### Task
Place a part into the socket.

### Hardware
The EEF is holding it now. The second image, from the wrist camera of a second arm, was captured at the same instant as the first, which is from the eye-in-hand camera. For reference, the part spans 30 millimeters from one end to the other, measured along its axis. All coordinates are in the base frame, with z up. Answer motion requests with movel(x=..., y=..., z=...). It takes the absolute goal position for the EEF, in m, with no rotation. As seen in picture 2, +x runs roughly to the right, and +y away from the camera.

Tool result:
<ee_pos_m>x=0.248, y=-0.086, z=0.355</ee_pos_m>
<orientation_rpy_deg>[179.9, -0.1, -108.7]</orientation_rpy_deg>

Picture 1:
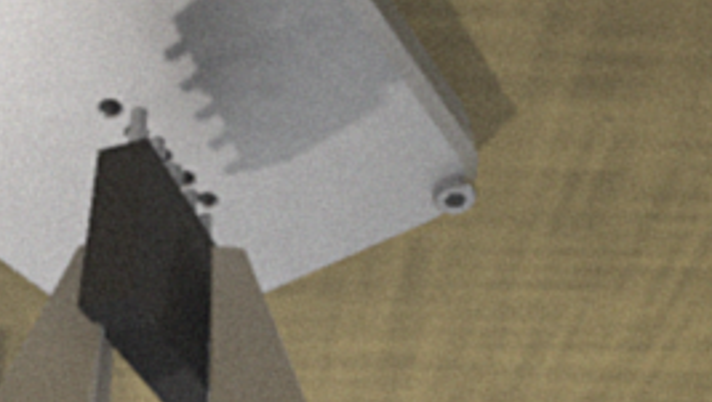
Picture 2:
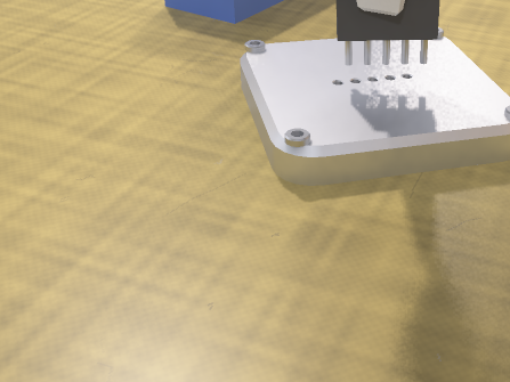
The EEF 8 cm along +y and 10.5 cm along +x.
movel(x=0.353, y=-0.006, z=0.355)
